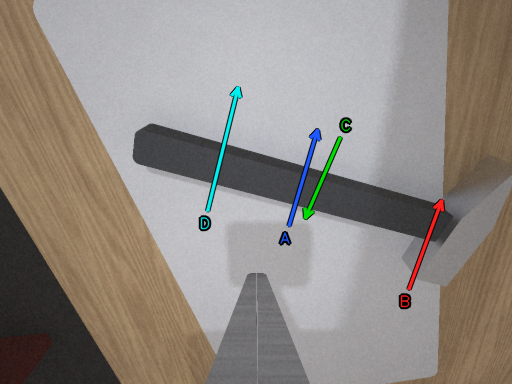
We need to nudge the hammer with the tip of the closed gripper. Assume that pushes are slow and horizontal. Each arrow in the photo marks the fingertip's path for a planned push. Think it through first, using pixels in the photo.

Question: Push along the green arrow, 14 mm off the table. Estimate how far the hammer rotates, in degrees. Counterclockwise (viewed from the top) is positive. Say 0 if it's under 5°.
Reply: Center of mass: (432, 226)
Path: (340, 137) to (305, 217)
Looking along the push, its line passes 97 mm right of the center of mass.
Pushing on the right turns it counterclockwise.
Answer: 19
